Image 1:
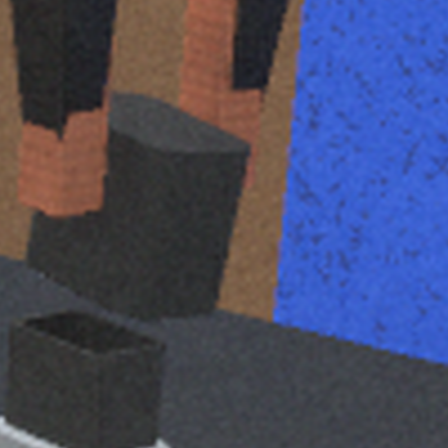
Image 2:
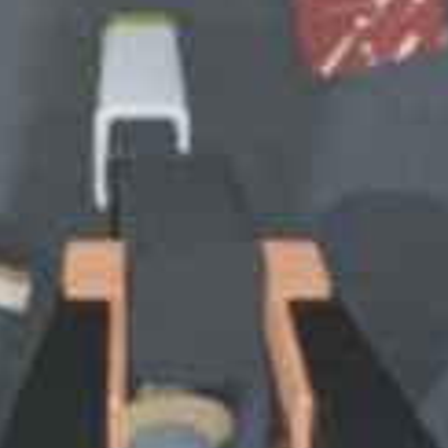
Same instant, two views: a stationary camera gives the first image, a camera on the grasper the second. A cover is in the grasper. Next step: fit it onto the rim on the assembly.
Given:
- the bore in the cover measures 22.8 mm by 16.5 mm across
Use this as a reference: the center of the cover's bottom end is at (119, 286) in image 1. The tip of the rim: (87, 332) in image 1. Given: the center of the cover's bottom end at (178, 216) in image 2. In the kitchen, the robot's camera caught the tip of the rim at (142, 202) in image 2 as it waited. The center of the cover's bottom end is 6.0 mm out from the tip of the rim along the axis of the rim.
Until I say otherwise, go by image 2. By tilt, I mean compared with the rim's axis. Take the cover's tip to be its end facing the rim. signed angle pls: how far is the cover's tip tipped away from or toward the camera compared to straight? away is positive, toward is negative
-5.8°

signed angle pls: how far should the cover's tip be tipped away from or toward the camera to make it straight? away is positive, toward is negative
+5.8°

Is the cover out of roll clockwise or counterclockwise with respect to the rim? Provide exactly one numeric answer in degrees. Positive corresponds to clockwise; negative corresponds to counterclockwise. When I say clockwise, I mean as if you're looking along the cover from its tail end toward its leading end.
0.0

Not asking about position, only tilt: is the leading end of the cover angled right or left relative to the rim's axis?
Left

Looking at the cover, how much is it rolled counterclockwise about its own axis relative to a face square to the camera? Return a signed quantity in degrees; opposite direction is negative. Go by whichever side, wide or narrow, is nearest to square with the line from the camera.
-10.9

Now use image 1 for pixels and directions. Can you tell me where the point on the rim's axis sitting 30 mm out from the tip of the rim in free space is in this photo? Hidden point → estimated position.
(102, 129)

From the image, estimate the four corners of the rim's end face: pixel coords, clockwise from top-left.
(4, 320), (77, 307), (171, 344), (98, 358)

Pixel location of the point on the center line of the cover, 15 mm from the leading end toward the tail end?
(139, 188)

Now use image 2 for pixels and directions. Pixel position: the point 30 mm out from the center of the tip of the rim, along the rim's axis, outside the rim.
(144, 303)

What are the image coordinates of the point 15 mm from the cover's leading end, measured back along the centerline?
(190, 273)

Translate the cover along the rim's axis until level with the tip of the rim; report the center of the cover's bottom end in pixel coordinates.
(176, 199)

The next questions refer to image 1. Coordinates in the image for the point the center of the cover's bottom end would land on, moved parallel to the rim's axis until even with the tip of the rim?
(116, 325)
